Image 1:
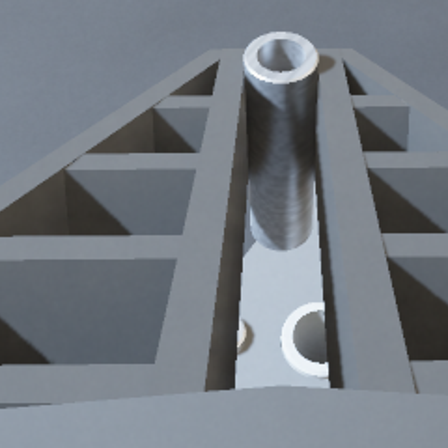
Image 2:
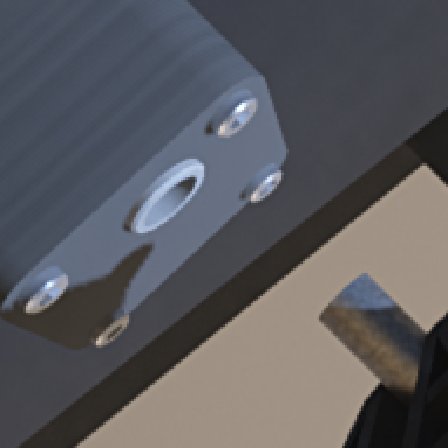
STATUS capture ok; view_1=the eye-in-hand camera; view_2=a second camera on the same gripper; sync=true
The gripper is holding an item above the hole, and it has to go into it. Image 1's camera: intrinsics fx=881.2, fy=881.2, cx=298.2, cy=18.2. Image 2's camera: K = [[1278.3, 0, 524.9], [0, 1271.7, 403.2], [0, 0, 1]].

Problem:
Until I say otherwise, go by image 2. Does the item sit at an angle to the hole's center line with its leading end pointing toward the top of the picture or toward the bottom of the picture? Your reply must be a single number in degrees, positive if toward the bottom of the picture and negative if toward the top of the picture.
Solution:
0.0
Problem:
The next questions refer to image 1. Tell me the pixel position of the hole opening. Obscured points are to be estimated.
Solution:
x=321, y=336
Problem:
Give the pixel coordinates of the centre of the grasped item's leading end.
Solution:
x=281, y=224
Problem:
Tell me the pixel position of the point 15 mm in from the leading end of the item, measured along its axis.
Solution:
x=281, y=147
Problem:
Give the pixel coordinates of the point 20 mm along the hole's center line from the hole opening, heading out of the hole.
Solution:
x=325, y=254
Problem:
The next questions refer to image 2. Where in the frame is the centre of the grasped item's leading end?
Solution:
x=342, y=296
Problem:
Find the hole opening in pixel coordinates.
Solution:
x=170, y=201
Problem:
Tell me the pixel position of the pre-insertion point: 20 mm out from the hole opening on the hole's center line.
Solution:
x=291, y=321
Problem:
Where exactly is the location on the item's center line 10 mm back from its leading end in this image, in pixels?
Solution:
x=402, y=355
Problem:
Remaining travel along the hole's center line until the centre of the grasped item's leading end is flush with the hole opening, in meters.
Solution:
0.0221 m
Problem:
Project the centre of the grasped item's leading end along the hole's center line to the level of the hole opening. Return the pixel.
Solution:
x=209, y=163
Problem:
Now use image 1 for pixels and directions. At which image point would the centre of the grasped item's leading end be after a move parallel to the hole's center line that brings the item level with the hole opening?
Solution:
x=281, y=317
